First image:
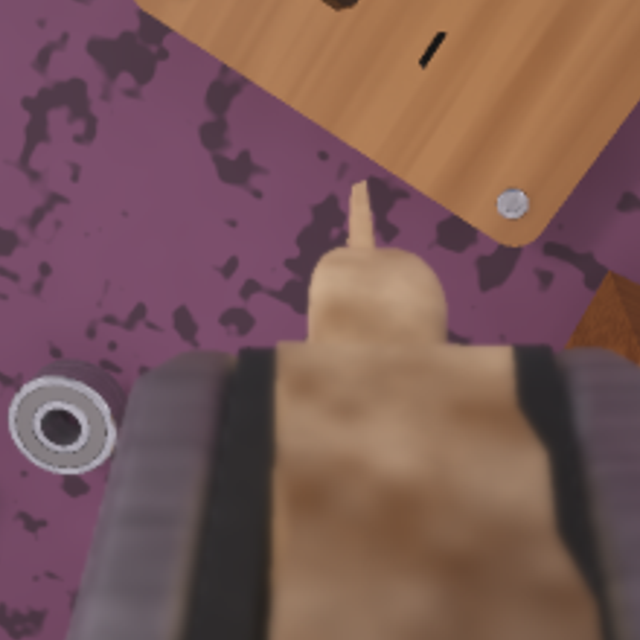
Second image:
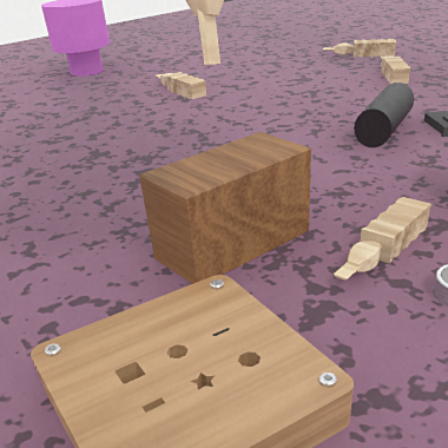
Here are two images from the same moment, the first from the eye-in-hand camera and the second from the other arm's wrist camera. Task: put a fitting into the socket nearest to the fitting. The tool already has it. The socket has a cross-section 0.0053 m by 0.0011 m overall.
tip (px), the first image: (356, 213)
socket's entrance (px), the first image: (432, 49)
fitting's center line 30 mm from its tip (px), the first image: (396, 550)
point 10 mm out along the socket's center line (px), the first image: (428, 58)
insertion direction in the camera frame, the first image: [0.06, -0.34, 0.94]
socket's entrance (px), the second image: (221, 332)
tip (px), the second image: (213, 64)
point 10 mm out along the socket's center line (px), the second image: (218, 301)
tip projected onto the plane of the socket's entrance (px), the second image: (234, 325)
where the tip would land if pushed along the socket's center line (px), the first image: (413, 79)
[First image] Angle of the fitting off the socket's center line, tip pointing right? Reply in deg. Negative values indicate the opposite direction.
-9.2
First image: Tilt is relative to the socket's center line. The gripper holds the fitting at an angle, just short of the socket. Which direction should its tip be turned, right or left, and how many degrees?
Right, 9.2 degrees
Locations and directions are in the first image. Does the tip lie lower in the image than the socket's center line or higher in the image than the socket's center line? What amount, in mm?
lower, 3.7 mm
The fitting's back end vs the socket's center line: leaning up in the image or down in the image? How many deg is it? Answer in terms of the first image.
down, 12.0°
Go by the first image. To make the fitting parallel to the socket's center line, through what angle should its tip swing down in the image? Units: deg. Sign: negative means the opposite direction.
12.0
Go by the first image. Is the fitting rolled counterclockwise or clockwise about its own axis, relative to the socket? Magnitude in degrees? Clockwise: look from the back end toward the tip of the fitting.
counterclockwise, 28.2°
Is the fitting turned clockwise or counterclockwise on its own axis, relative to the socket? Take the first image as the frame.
counterclockwise
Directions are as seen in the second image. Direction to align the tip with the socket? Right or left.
left
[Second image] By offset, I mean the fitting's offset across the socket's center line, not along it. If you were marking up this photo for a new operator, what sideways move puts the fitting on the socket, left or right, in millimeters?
Left, 3.7 mm
